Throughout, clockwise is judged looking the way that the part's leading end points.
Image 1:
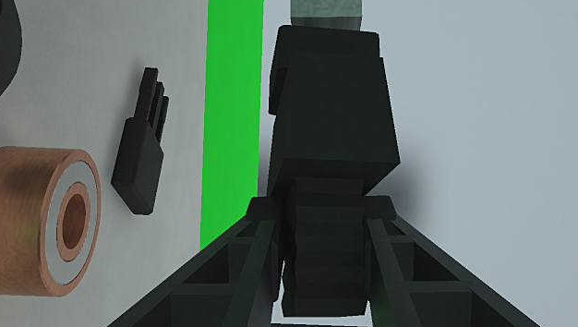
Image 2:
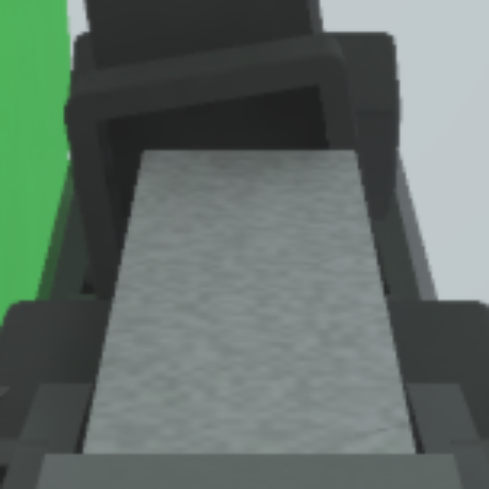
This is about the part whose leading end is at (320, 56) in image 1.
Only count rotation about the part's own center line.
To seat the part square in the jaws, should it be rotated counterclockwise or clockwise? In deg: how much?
9° counterclockwise

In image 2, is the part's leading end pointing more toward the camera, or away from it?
Toward

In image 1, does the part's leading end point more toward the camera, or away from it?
Away
